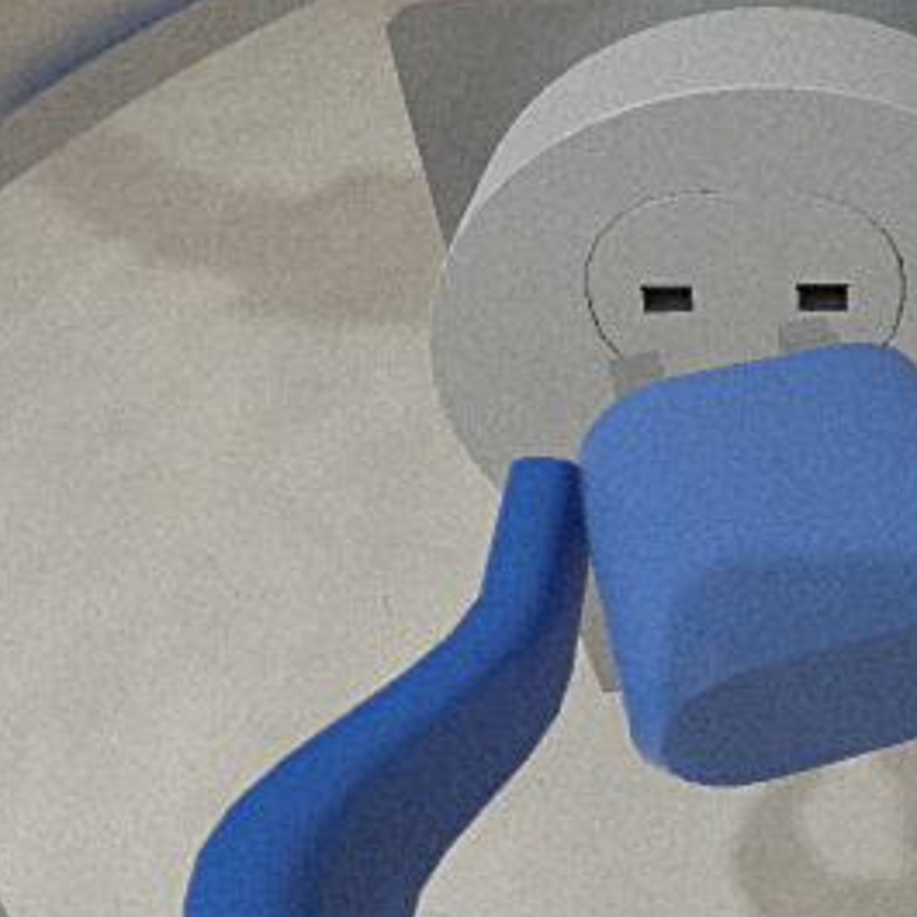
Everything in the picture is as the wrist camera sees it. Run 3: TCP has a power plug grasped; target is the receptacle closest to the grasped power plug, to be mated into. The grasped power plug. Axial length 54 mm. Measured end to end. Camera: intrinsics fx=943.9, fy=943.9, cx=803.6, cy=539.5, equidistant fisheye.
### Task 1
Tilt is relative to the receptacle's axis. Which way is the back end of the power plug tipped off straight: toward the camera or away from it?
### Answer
The back end is tipped toward the camera.
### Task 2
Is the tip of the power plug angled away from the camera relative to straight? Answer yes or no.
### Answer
yes
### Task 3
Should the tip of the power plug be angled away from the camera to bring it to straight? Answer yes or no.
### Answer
no
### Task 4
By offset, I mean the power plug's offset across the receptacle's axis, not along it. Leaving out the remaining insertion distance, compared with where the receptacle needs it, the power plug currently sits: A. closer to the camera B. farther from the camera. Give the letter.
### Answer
A
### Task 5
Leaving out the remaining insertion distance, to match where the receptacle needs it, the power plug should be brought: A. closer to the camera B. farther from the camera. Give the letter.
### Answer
B
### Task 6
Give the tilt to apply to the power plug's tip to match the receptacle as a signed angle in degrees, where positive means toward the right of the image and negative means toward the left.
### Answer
+17°
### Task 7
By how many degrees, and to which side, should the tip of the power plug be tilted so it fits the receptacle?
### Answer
17° to the right
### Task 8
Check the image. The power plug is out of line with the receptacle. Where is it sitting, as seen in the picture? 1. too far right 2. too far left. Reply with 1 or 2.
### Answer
2
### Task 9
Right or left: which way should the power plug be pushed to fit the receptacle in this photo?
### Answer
It should be pushed to the right.
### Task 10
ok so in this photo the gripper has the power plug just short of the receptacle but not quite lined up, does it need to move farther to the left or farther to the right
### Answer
farther to the right
